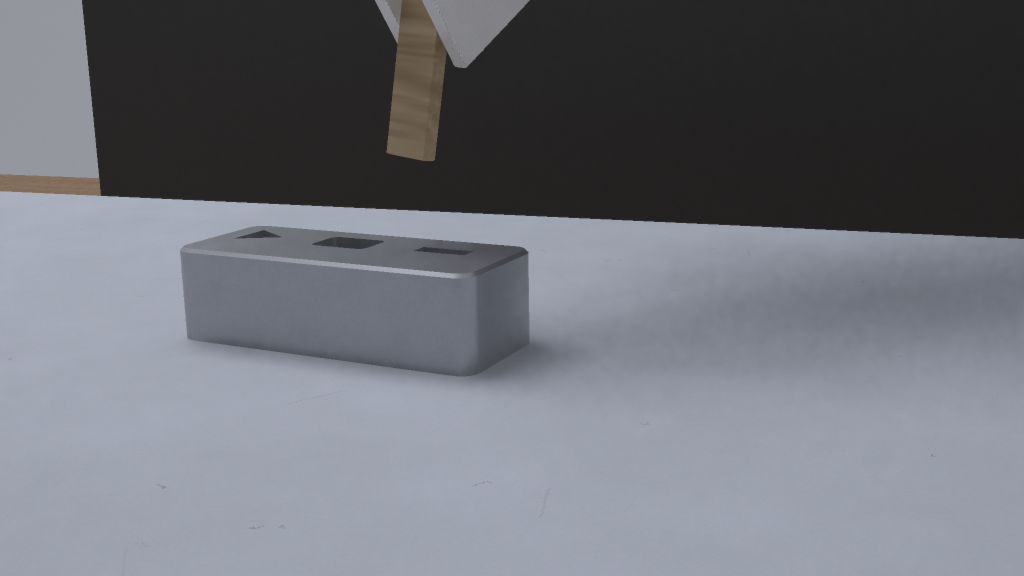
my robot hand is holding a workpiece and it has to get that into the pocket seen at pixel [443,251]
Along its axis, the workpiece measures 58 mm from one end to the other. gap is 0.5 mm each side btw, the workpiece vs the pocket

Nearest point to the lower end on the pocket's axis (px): x=440, y=161

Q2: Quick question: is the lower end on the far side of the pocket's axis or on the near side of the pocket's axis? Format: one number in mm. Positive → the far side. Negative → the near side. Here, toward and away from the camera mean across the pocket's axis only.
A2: 10

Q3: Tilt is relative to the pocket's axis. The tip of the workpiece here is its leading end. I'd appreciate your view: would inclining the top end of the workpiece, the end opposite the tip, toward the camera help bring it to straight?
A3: Yes
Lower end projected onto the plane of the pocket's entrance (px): x=413, y=244

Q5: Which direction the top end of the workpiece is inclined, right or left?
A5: It is inclined to the right.

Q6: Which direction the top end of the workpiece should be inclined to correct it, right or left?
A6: It should be inclined to the left.
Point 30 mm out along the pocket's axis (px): x=440, y=137
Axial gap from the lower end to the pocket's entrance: 24 mm

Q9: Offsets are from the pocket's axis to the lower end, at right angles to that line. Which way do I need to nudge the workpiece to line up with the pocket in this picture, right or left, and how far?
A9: Right, 8 mm

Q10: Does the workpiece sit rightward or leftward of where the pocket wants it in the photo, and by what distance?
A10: Leftward, 8 mm
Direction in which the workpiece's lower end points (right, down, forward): [-0.12, 0.98, 0.18]
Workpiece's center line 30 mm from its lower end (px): x=422, y=43

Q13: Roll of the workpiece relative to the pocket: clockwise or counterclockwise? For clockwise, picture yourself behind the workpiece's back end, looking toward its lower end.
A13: Clockwise

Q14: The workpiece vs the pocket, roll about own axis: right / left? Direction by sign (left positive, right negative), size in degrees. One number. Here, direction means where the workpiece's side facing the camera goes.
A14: 16
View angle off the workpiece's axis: 85°
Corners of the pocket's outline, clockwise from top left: x=413, y=250, x=423, y=247, x=474, y=251, x=464, y=255
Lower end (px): x=410, y=157
